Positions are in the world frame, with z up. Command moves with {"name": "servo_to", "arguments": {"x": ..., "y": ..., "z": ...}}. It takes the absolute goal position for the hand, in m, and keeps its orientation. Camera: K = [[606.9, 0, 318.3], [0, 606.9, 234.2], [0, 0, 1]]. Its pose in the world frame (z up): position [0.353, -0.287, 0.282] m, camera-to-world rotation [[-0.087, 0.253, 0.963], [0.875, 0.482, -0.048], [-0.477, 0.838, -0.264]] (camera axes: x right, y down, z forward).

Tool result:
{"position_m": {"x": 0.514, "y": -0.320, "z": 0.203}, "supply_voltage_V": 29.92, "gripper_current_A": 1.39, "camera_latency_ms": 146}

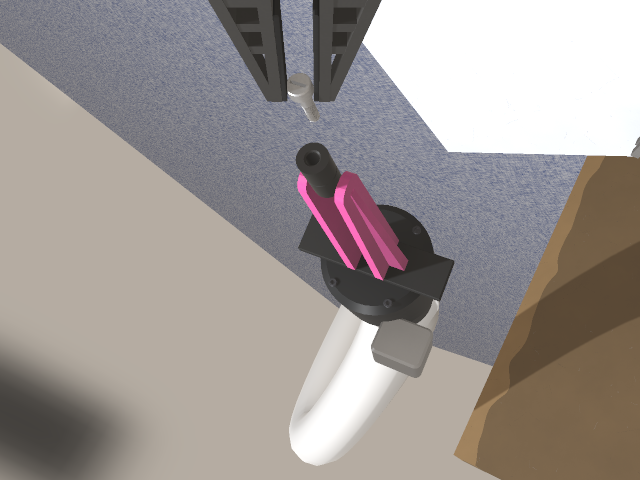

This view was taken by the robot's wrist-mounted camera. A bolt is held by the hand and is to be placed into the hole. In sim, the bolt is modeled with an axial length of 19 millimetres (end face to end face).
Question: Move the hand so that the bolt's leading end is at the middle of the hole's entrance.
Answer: {"name": "servo_to", "arguments": {"x": 0.541, "y": -0.317, "z": 0.205}}
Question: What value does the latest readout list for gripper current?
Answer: 1.39 A
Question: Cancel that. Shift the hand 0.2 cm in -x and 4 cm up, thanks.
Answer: {"name": "servo_to", "arguments": {"x": 0.512, "y": -0.320, "z": 0.243}}
